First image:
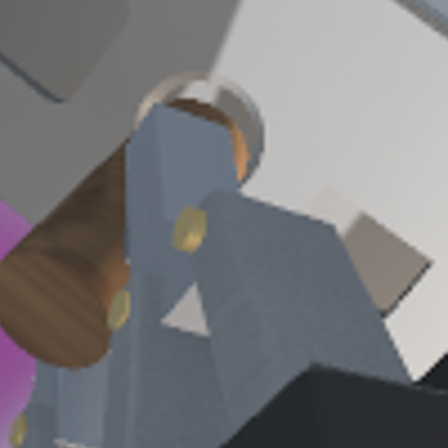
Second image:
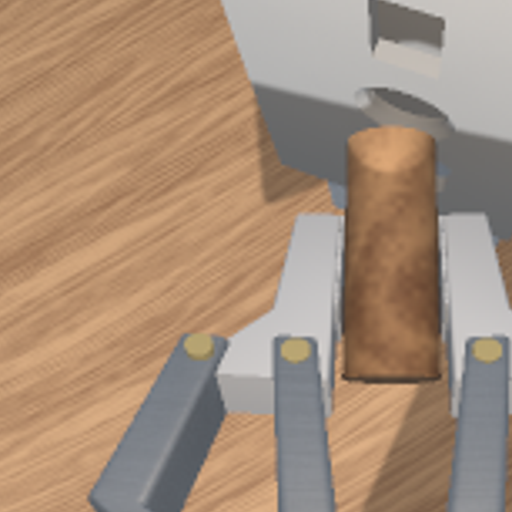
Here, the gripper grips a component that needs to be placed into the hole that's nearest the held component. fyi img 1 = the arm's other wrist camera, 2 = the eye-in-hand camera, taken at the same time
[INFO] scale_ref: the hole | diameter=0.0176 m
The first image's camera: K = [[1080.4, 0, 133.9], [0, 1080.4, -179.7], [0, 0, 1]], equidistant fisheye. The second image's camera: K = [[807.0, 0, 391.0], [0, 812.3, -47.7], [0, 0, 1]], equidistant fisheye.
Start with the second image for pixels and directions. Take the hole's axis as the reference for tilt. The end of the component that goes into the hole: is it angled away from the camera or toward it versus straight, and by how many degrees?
Away from the camera, 4°
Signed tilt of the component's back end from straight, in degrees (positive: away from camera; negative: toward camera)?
-4°
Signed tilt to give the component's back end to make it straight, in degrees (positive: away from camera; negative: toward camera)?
+4°
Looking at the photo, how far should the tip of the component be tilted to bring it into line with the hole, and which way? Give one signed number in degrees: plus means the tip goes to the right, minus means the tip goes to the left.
19°
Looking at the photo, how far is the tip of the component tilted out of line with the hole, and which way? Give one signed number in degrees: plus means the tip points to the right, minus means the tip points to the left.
-19°
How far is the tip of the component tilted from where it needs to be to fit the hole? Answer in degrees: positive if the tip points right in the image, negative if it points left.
-19°
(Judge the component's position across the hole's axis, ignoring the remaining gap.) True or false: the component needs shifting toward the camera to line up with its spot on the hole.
False
